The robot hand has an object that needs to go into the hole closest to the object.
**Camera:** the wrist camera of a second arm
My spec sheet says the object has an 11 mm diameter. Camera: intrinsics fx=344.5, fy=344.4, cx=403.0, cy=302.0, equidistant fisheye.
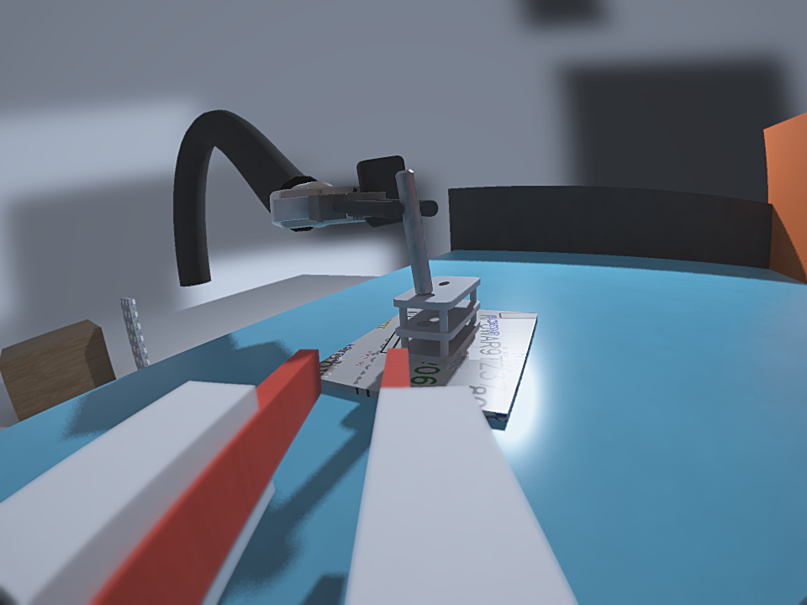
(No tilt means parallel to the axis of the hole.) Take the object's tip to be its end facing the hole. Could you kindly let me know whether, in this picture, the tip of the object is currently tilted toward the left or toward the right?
The tip is tilted toward the right.
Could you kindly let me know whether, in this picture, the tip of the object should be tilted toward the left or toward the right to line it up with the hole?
The tip should be tilted toward the left.
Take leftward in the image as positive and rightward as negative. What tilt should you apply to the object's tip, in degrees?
6.5°
